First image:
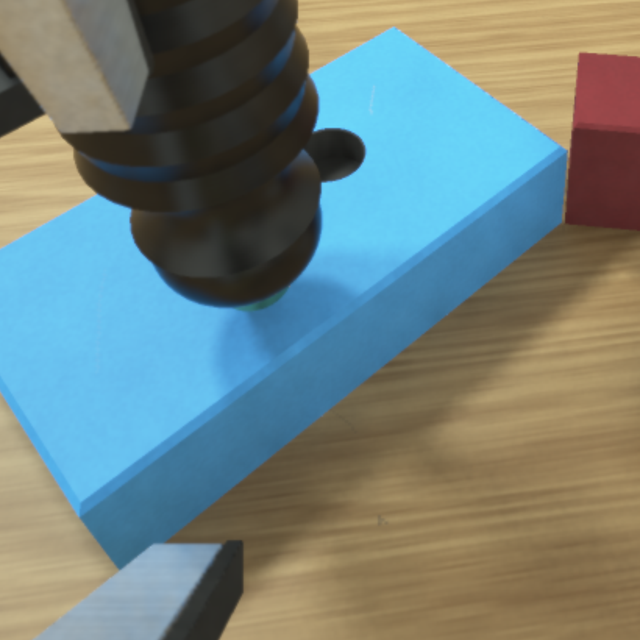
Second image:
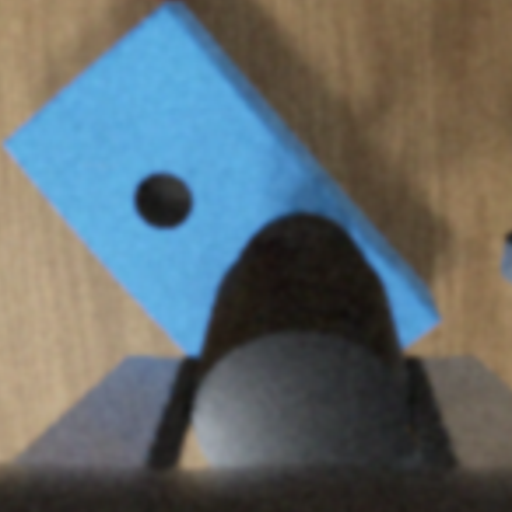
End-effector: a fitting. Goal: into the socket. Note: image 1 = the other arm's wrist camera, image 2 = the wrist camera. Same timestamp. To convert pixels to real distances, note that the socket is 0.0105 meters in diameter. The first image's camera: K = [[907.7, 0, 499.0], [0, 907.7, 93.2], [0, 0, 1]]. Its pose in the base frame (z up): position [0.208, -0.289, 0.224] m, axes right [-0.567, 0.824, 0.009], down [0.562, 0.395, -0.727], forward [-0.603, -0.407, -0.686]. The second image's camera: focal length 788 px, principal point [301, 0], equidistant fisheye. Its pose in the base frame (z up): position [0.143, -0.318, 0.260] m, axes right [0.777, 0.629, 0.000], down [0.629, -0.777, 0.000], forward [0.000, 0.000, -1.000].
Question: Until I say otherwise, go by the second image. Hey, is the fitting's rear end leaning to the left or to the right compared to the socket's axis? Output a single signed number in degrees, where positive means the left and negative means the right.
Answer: 0
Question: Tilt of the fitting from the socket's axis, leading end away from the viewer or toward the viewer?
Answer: Toward
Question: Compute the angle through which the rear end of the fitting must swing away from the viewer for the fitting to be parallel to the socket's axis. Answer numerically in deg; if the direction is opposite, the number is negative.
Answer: -2
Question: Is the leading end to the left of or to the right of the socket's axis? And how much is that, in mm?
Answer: 25 mm right
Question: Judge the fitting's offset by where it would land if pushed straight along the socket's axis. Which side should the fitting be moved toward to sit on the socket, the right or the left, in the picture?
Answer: left
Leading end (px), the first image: [255, 280]
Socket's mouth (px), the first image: [328, 154]
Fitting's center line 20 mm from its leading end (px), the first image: [218, 174]
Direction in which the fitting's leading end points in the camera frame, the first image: [0.02, 0.73, 0.69]
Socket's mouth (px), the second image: [163, 201]
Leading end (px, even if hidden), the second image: [301, 248]
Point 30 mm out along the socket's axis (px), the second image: [127, 253]
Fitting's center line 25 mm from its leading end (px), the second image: [301, 306]
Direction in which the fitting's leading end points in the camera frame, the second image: [0.00, -0.03, 1.00]
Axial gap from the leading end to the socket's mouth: 4 mm
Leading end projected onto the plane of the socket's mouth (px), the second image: [301, 241]
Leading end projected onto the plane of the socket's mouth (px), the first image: [260, 297]
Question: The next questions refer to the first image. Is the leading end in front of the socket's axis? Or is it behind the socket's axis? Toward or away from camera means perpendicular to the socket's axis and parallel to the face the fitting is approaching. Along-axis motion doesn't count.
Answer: In front
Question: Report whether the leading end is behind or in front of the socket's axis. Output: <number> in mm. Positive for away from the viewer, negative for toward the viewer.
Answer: -22
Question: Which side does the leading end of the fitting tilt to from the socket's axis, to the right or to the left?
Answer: Right
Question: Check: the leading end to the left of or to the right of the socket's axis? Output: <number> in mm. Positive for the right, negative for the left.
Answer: -13
